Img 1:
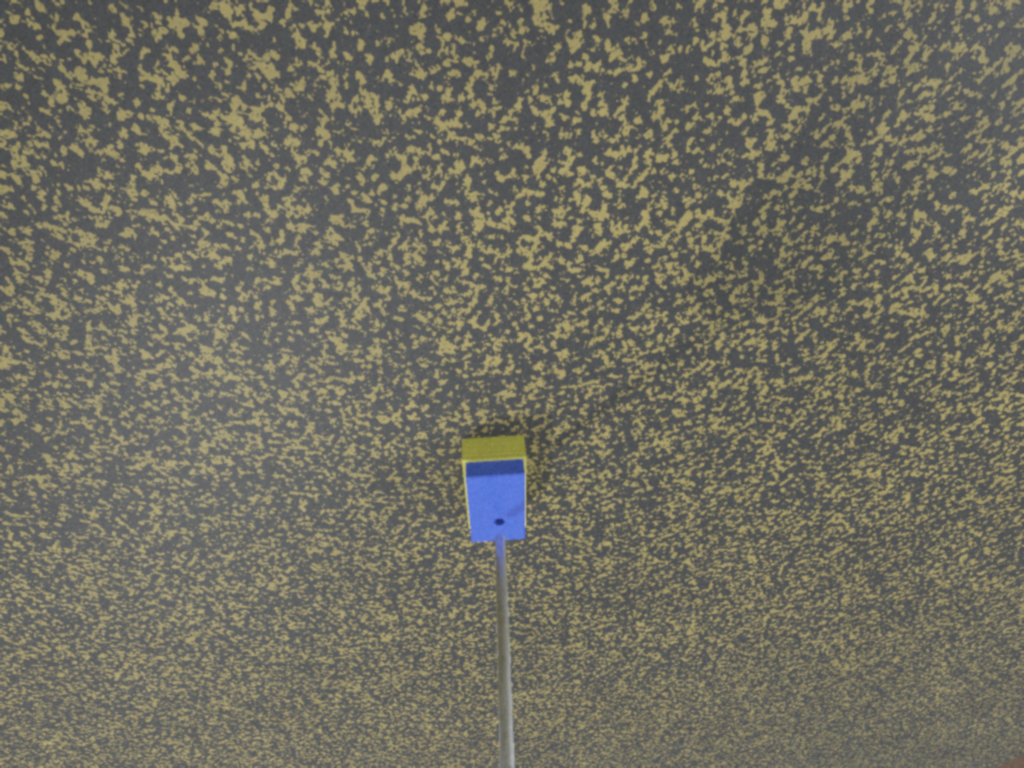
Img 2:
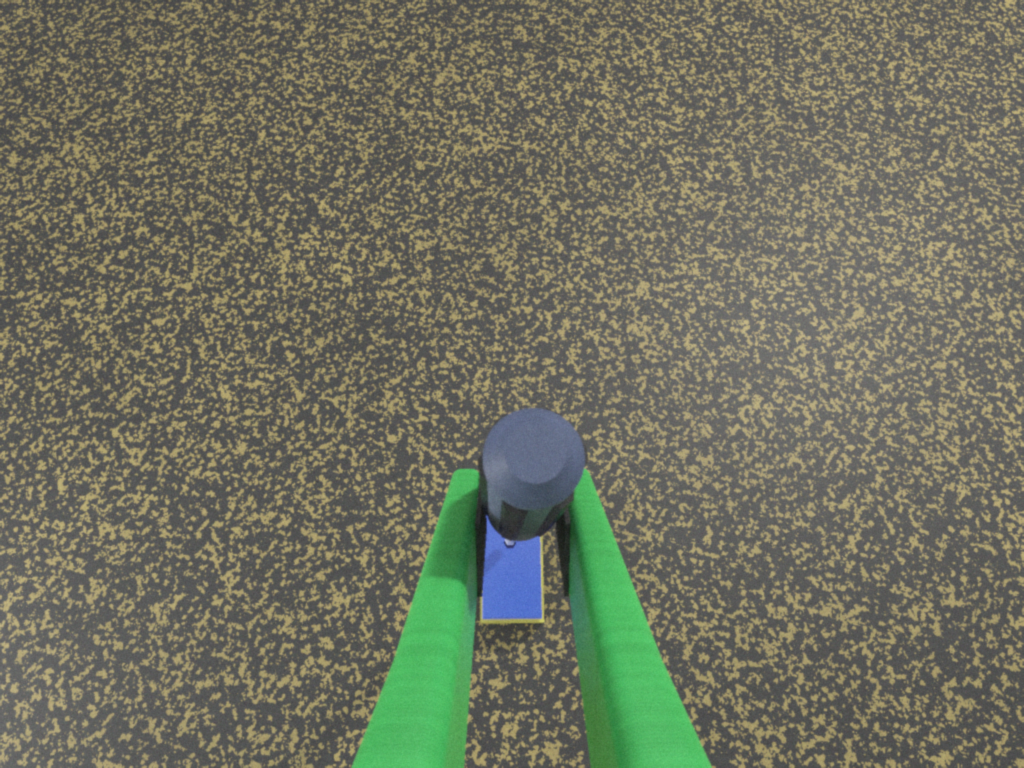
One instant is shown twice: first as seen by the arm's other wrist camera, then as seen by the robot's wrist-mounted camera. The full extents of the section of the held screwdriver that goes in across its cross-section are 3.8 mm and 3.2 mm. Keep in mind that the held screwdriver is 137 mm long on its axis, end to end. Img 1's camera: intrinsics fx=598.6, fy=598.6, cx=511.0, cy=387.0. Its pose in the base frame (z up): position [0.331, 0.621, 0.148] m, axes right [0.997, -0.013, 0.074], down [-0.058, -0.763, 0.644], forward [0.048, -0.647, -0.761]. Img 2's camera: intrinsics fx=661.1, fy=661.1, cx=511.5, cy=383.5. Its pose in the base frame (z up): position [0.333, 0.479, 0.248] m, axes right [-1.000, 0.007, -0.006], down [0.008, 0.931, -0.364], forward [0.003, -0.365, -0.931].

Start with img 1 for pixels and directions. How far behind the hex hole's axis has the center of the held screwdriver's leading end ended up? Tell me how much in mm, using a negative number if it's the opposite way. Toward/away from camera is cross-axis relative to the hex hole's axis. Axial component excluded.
0

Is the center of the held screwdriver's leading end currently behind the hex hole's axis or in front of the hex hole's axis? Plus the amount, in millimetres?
0 mm

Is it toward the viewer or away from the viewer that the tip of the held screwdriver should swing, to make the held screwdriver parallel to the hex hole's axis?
toward

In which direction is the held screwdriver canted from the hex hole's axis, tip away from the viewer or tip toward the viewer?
away

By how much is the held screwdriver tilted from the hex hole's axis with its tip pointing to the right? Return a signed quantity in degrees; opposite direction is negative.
1.8

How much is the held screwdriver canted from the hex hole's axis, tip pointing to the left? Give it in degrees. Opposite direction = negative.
-1.8

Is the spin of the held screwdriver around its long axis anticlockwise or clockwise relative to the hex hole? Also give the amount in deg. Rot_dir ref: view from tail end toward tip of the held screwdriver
0.0 degrees
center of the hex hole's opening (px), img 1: (499, 522)
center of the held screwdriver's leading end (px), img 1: (499, 536)
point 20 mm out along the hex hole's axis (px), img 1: (502, 571)
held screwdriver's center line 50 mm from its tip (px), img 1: (504, 679)
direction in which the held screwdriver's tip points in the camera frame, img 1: [-0.04, -0.60, 0.80]
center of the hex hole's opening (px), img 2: (510, 542)
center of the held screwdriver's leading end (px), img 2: (510, 540)
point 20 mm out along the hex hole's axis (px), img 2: (509, 533)
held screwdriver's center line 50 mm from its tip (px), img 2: (514, 523)
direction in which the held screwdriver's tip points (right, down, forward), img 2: [-0.03, 0.31, 0.95]
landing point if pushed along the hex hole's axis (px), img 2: (510, 542)
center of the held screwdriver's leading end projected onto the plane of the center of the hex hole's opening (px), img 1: (498, 521)
